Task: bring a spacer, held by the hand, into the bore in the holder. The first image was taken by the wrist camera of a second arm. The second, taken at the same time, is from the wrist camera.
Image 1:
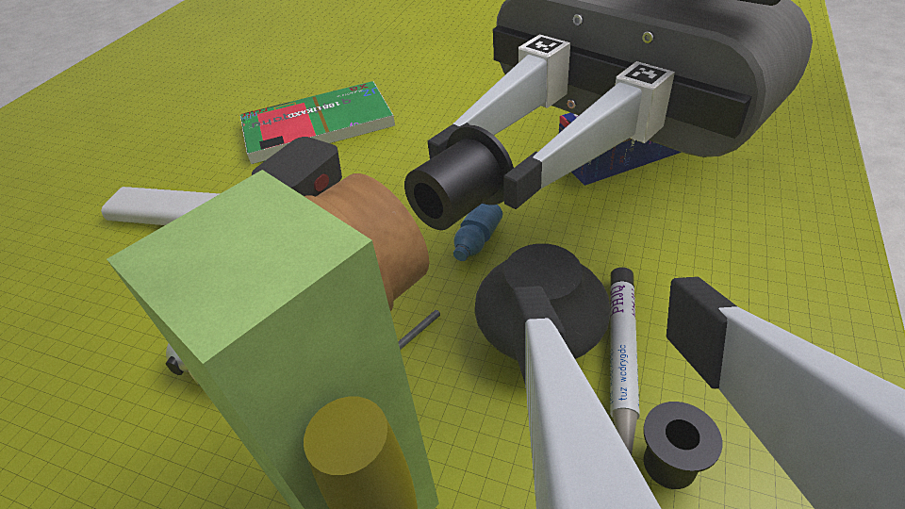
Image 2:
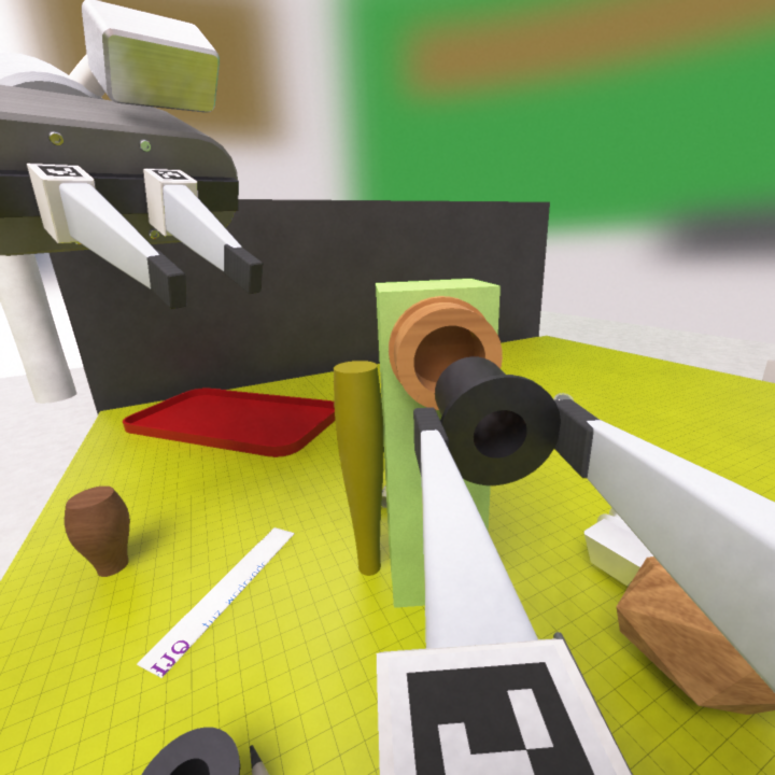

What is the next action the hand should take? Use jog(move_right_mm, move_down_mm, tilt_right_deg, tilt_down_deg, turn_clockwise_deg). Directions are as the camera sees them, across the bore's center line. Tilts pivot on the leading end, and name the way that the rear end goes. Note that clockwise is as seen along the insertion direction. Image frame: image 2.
jog(-2.5, -4.1, -1, -4, 0)
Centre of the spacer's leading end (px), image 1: (428, 200)
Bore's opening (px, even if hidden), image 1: (384, 228)
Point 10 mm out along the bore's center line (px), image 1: (406, 212)
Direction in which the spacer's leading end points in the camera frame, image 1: [-0.67, 0.52, -0.53]
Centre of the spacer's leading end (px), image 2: (470, 391)
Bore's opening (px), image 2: (449, 361)
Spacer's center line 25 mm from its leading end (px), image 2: (495, 427)
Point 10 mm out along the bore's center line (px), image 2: (455, 369)
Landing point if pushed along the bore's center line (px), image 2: (455, 371)
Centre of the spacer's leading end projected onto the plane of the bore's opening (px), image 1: (382, 234)

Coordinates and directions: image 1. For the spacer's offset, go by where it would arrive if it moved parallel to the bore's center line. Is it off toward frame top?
No

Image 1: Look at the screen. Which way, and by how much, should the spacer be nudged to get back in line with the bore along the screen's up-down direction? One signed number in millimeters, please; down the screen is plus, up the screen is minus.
-1 mm
